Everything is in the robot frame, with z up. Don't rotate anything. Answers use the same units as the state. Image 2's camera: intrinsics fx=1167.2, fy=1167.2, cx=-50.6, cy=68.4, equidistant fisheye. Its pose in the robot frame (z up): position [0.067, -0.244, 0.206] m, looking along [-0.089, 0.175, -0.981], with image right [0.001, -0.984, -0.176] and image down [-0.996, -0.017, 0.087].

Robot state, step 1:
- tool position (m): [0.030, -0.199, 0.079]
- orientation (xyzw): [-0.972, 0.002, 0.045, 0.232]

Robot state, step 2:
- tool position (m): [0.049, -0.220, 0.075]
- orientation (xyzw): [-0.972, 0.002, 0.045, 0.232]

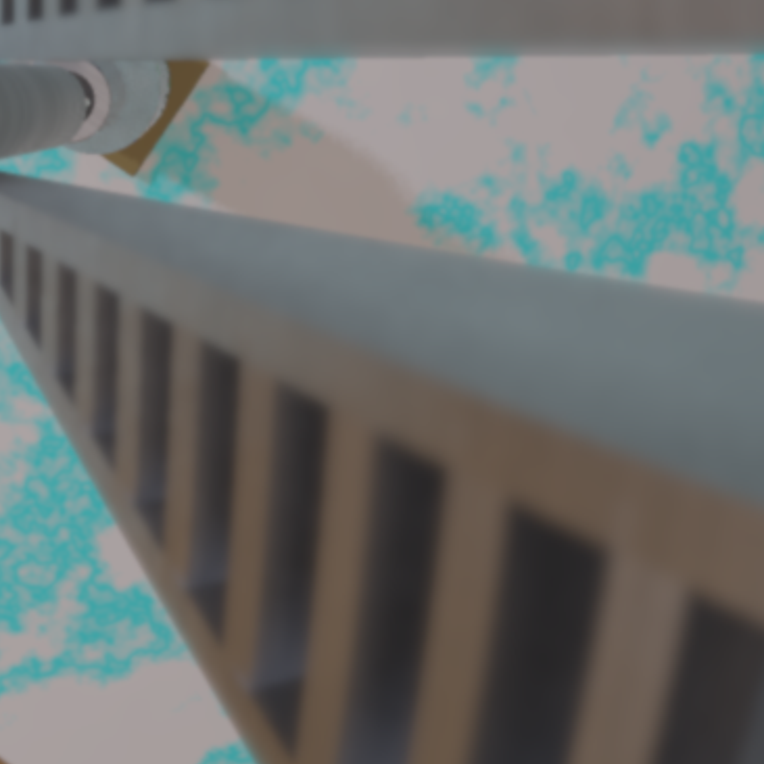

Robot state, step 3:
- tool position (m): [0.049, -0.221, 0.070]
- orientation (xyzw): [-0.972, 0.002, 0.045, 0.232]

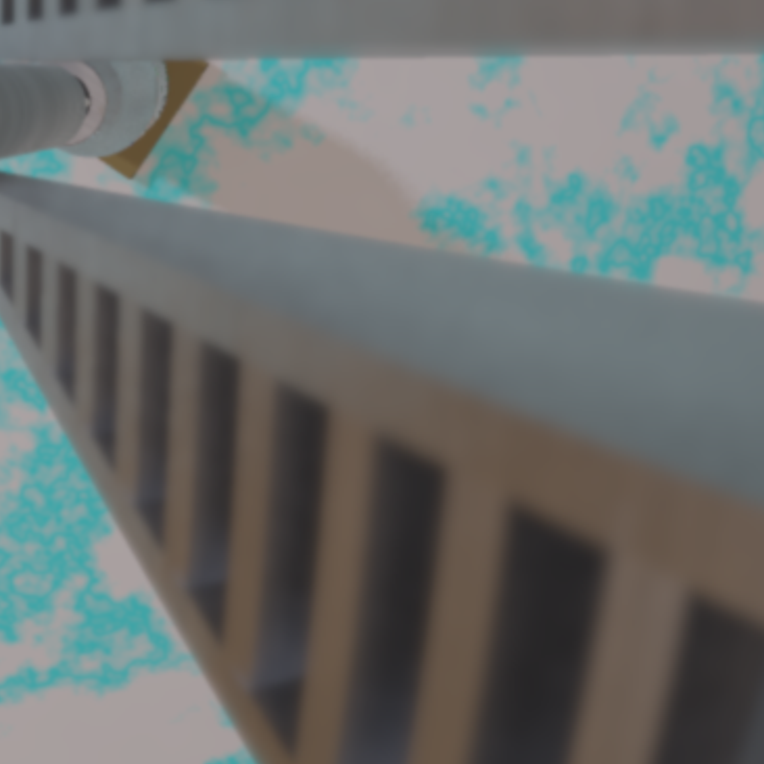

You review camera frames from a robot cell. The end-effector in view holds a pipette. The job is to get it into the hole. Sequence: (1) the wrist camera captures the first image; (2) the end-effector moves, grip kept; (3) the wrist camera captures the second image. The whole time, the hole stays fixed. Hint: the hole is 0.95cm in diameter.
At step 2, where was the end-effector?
[0.049, -0.220, 0.075]
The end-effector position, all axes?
[0.049, -0.221, 0.070]
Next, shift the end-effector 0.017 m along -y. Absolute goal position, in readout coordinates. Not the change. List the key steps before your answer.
Now at [0.049, -0.221, 0.070]
Move by [0.000, -0.017, 0.000]
x: 0.049 + 0.000 = 0.049
y: -0.221 - 0.017 = -0.238
z: 0.070 + 0.000 = 0.070
=> [0.049, -0.238, 0.070]
